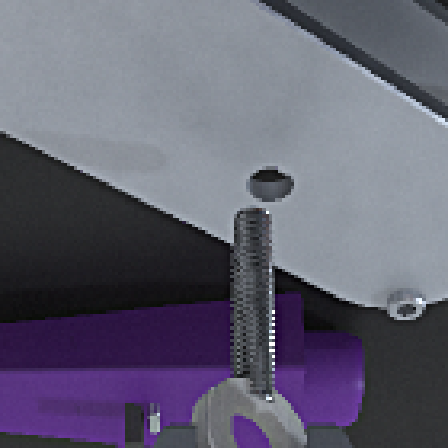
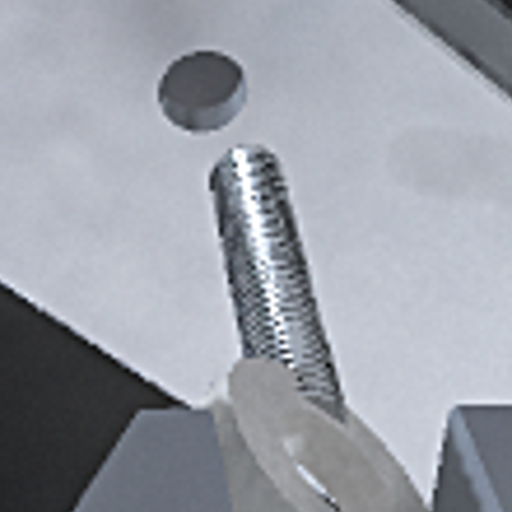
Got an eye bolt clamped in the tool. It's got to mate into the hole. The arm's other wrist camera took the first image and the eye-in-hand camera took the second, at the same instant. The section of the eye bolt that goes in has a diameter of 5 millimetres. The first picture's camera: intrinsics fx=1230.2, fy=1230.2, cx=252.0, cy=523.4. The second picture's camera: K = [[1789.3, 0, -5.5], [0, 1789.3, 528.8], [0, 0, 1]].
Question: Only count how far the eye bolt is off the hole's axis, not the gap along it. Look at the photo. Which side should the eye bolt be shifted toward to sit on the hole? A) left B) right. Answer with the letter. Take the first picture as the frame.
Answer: B

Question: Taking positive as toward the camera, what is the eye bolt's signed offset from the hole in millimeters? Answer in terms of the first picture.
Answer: +2.3 mm

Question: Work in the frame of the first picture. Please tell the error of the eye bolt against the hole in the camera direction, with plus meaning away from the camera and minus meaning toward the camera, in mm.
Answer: -2.3 mm

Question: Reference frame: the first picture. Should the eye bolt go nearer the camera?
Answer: No

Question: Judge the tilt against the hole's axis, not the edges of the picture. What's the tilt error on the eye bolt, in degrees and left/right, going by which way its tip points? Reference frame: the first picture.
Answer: 1.7° right

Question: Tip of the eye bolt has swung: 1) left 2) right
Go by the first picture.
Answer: 2

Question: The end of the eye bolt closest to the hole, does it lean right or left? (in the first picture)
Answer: It leans right.
